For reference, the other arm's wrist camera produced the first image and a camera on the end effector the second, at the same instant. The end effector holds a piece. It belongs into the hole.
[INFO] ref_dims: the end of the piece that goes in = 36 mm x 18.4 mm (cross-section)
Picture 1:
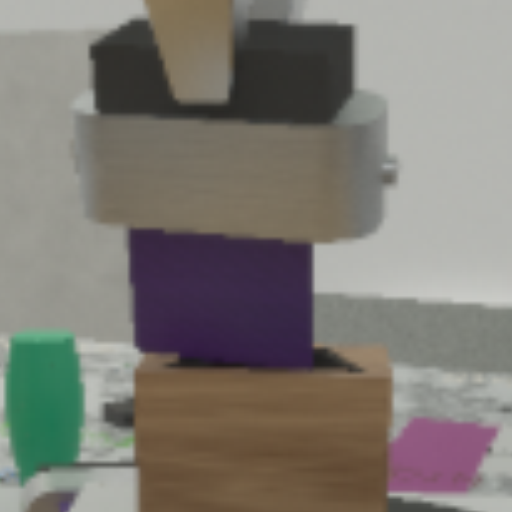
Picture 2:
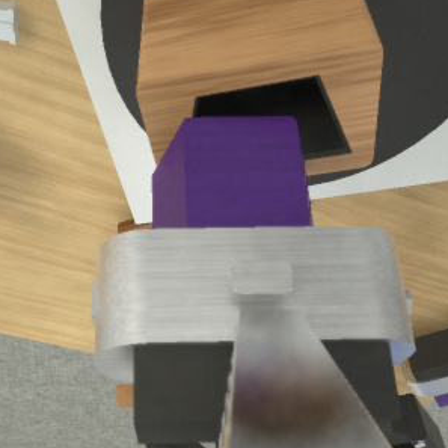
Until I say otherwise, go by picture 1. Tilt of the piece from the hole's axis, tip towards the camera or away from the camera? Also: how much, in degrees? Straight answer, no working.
away, 15 deg

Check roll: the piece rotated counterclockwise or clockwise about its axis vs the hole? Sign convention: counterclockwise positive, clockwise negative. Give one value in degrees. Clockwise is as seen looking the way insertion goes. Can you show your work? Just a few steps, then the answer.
Across its tip, its midline runs from (158, 333) to (316, 351)
Matched to the hole, that would run from (154, 341) to (318, 342)
So it's rolled about 13° clockwise
So: -13

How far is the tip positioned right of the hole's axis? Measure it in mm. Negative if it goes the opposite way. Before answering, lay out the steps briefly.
Tip at (235, 342), hole at (266, 357)
Gap along the axis ≈ 3.2 mm
Pushed straight in, it lands at (235, 357)
Its miss has a component of 30.4 px left
Scale that way ≈ 5.02 px/mm
Offset = 30.4 / 5.02 = 6.1 mm
So: -6.1

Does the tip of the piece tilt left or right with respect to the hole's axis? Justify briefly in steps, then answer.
Tip at (235, 342)
30 mm back along its center line: (231, 199)
If it were straight, that would be at (236, 191)
The difference has a component of 4.1 px left
At about 5.22 px/mm, that's 4.1 / 5.22 = 0.8 mm
Its tail end leans asin(0.8 / 30) = 2° that way, so its tip points right
So: right
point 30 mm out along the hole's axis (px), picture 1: (267, 207)
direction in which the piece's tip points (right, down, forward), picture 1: [0.07, 0.86, 0.51]
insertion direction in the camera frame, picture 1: [0.02, 0.96, 0.27]
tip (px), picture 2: (233, 144)
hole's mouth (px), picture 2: (260, 128)
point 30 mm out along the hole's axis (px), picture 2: (272, 227)
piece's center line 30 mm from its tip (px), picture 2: (243, 268)
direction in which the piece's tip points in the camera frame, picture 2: [-0.02, -0.93, 0.36]
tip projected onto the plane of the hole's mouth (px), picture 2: (232, 134)

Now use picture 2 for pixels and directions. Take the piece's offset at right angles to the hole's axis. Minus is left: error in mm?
-6.0 mm

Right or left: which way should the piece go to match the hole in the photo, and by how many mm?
Right, 6.0 mm
